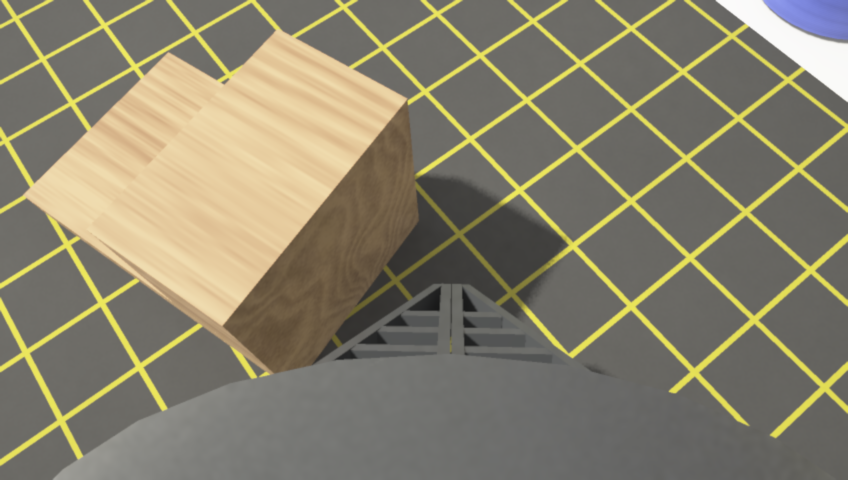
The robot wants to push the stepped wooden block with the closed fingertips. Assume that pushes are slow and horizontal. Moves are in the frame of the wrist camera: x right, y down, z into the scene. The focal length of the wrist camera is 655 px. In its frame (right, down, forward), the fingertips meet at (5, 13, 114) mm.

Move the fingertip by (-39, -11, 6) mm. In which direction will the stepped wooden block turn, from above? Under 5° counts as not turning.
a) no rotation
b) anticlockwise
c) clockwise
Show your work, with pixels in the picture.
The push goes from (451, 312) to (235, 249).
In the picture, it goes mostly left.
The center of mass is at (251, 209). Projected to the push's height, it's at (229, 172).
The push's line passes below the center of mass.
Pushing left, below the center of mass, turns it clockwise.
Answer: c

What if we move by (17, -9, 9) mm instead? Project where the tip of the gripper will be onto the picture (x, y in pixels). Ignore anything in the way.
(538, 259)

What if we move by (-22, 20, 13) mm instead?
(335, 406)

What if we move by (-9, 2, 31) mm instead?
(405, 304)

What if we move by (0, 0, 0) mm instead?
(452, 311)
